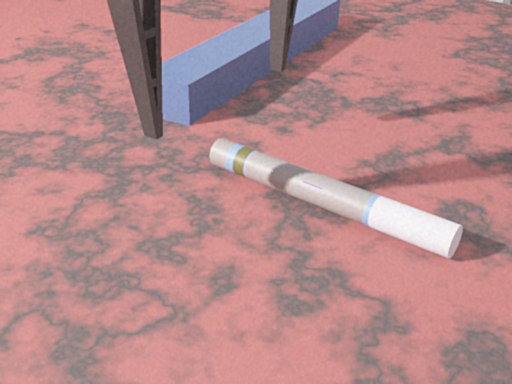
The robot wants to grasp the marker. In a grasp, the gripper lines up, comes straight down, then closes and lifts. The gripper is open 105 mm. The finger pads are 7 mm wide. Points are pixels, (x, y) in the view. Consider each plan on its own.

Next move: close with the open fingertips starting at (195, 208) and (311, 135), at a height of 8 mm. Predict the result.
It's held firmly, and lifts cleanly.

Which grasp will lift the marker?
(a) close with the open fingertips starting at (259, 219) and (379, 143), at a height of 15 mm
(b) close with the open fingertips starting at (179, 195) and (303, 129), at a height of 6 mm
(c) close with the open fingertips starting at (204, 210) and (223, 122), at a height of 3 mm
(b)

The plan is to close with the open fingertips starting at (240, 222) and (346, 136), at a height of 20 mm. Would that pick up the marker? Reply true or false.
false

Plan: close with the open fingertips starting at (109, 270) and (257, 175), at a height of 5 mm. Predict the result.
A finger hits the marker on the way in.

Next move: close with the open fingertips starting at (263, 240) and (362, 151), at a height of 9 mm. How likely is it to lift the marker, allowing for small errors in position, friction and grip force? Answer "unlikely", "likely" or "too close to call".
too close to call
